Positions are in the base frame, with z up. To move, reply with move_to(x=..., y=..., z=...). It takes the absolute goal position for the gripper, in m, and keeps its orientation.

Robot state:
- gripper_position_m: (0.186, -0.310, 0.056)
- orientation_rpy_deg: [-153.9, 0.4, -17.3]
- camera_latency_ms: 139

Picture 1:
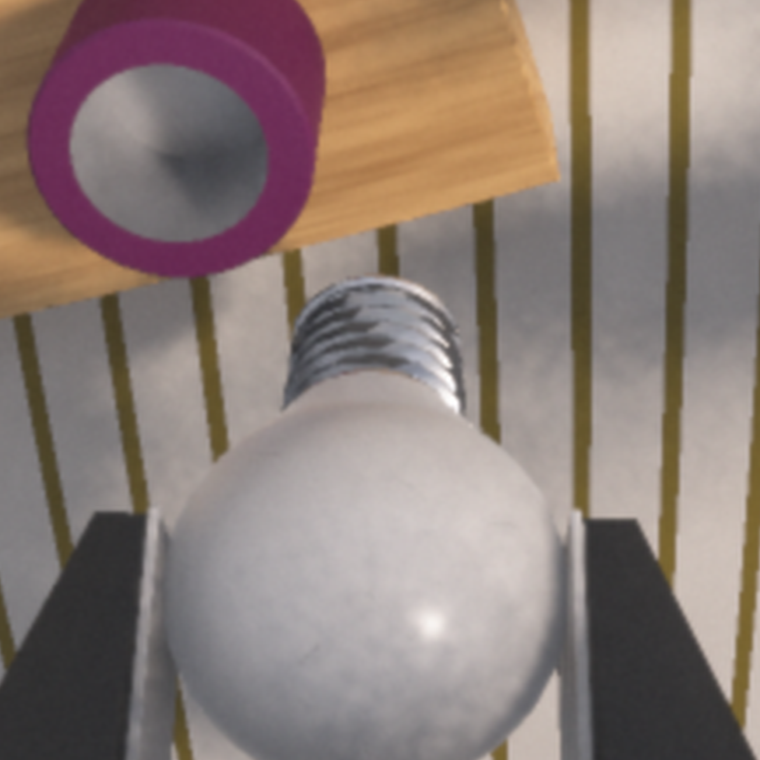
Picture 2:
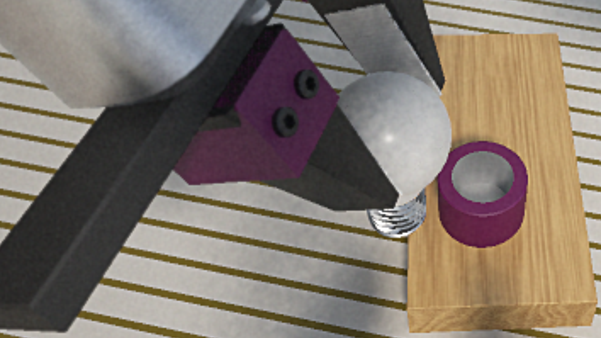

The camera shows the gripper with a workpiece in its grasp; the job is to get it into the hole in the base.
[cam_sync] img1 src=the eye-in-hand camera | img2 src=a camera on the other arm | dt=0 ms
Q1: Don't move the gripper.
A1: move_to(x=0.186, y=-0.310, z=0.056)
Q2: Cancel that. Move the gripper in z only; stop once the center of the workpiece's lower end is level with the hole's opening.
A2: move_to(x=0.186, y=-0.310, z=0.056)
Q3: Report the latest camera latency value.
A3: 139 ms
